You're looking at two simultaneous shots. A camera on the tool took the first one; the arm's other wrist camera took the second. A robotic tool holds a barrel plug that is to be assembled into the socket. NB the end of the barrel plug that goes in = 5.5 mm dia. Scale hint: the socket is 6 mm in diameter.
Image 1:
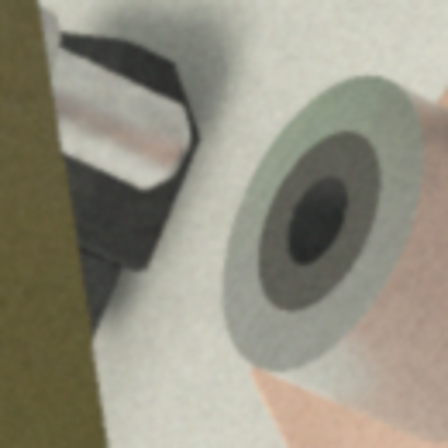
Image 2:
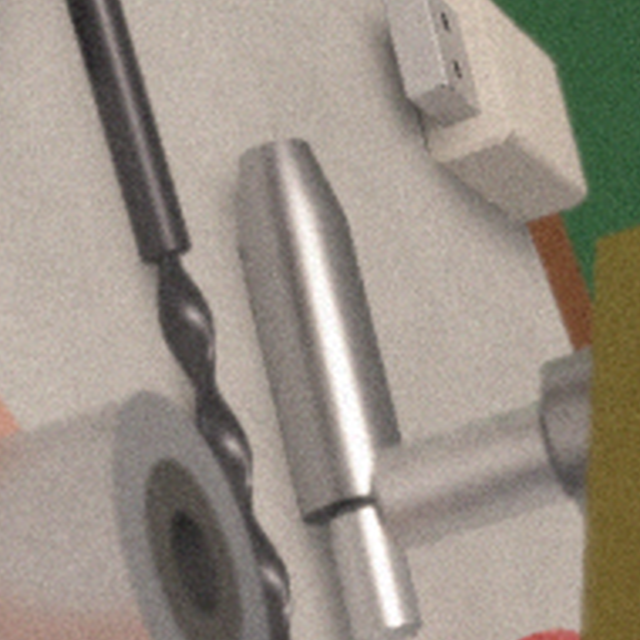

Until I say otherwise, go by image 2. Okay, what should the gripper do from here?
It's lined up and straight, so slide it straight in.
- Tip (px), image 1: (170, 151)
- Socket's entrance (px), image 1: (317, 220)
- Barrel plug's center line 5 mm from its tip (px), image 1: (101, 118)
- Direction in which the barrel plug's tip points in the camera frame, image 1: [0.87, 0.42, 0.26]
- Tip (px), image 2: (381, 505)
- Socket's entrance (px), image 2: (194, 563)
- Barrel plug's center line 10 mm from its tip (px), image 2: (554, 450)
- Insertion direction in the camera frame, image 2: [-0.93, 0.31, 0.20]
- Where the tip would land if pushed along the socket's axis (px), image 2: (194, 563)
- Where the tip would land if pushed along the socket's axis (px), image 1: (317, 220)
